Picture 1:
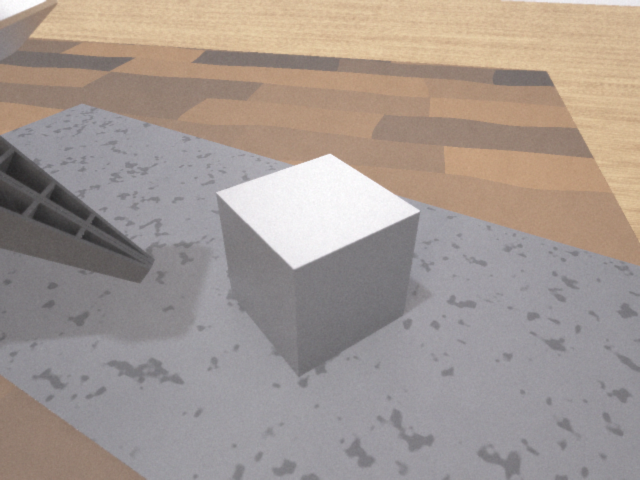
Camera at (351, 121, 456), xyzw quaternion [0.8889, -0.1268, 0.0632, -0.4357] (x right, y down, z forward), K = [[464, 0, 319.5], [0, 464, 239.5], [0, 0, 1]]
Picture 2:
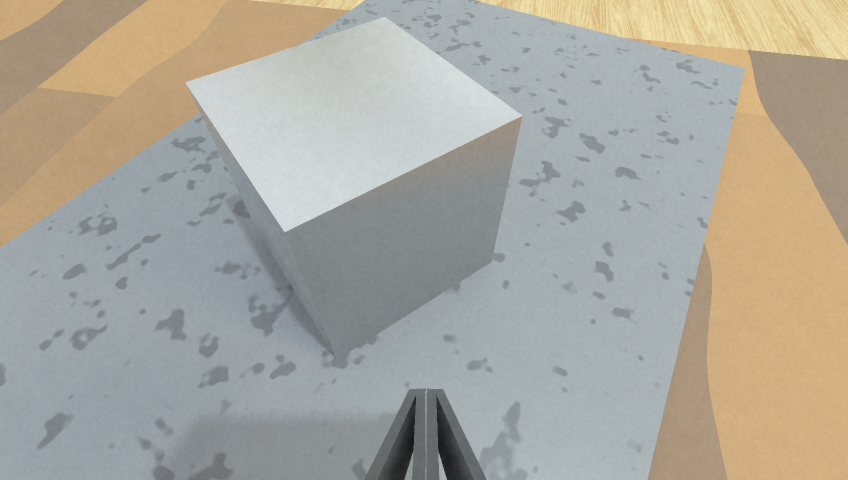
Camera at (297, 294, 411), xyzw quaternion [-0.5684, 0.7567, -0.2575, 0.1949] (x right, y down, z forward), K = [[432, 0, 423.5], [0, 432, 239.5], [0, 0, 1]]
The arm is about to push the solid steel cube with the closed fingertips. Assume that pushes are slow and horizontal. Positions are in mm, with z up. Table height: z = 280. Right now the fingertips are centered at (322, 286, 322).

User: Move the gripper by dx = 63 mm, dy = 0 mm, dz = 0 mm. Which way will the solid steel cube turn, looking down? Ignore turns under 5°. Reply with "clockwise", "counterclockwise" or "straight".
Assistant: straight

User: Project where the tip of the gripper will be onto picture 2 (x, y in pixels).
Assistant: (366, 193)

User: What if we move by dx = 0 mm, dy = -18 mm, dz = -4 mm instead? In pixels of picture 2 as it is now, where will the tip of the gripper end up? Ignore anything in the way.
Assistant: (504, 394)
